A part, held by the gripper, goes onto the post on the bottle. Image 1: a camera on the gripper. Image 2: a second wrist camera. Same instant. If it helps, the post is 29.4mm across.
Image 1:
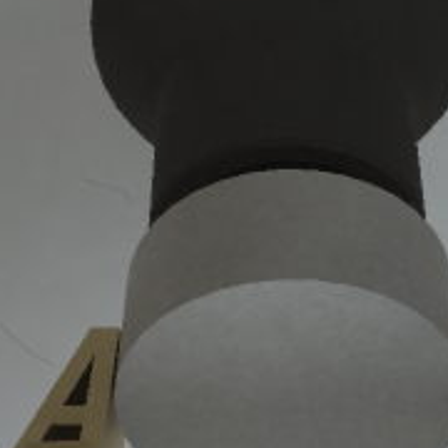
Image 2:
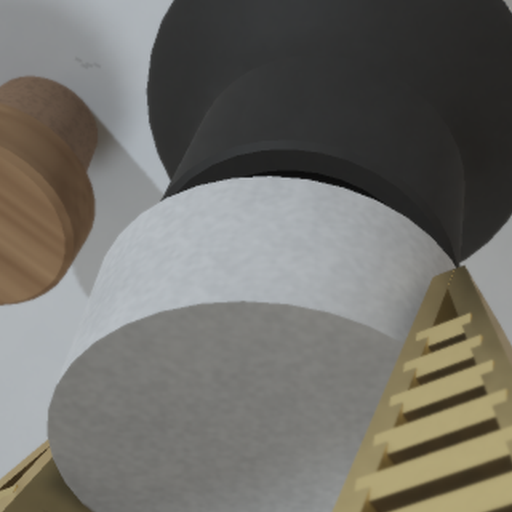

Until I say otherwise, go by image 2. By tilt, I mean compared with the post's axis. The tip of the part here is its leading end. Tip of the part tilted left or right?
Left
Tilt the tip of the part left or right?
Right
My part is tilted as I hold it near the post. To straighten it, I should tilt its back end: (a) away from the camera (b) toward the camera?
b
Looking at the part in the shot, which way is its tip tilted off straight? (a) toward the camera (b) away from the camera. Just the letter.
a
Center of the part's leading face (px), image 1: [290, 294]
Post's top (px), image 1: [288, 242]
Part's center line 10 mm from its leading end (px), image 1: [291, 367]
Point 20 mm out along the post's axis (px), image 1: [291, 398]
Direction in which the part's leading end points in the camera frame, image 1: [-0.02, -0.70, 0.71]
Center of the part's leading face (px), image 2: [289, 327]
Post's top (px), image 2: [303, 282]
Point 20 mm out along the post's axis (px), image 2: [263, 427]
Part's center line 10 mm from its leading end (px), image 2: [276, 411]
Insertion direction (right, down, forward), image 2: [0.00, -0.61, 0.80]
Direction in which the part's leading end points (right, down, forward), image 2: [-0.05, -0.68, 0.73]
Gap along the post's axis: 7.0 mm
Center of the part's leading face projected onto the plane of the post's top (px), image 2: [301, 282]
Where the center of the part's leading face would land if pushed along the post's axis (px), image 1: [289, 242]
